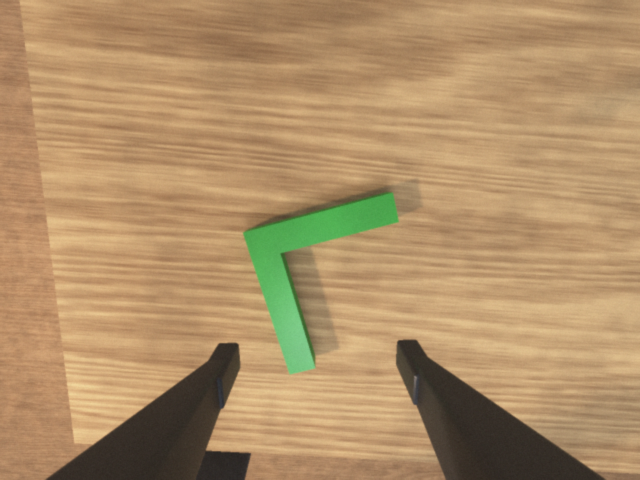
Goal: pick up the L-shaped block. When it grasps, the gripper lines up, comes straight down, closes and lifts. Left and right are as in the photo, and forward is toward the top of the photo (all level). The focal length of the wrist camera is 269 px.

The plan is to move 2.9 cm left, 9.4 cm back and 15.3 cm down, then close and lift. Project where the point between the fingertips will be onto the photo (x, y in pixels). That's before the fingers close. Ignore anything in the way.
(289, 344)

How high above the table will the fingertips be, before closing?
2.5 cm

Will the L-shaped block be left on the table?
Yes

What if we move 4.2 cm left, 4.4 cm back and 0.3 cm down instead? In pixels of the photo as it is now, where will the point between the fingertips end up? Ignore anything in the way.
(224, 438)
